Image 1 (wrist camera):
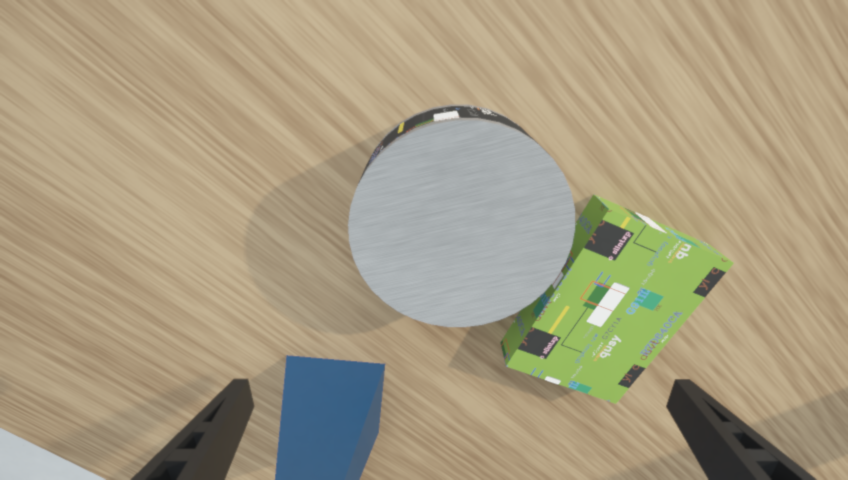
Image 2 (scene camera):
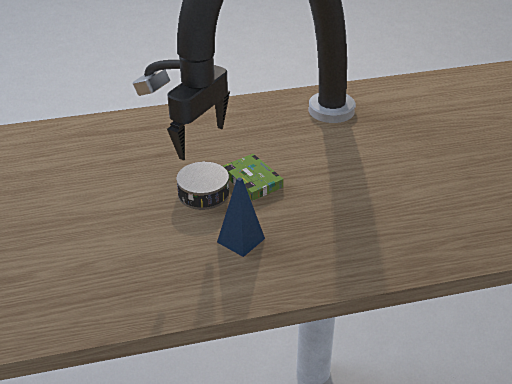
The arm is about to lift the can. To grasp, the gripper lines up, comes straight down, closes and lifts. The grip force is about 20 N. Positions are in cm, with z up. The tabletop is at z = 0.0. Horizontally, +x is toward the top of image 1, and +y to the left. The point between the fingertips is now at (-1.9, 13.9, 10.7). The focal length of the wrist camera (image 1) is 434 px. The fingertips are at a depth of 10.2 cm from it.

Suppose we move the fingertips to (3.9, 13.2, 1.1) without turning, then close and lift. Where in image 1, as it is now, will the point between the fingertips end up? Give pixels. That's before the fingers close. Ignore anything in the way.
(463, 85)

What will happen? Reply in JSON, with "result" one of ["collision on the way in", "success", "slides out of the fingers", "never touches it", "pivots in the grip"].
{"result": "never touches it"}
